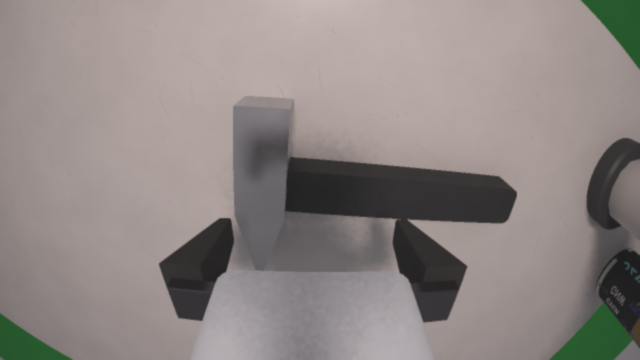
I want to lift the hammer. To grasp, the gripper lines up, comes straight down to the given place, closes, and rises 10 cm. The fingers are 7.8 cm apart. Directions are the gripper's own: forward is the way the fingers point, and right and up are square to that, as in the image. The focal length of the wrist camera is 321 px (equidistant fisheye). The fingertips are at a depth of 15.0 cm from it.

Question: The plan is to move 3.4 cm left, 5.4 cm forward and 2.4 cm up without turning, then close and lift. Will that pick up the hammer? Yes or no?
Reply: Yes

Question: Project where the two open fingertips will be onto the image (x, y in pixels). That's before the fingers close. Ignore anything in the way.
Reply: (196, 147) and (322, 147)

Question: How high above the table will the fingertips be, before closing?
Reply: 1.4 cm
